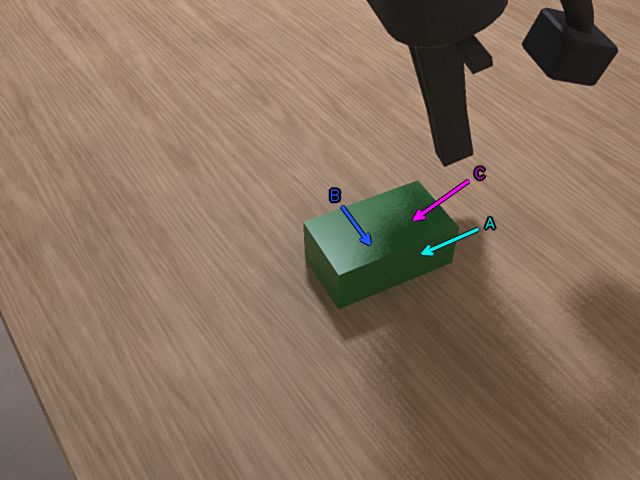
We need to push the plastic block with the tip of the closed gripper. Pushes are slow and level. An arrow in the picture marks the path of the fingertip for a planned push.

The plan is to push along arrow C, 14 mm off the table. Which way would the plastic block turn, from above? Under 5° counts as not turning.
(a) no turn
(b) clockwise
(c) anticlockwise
a
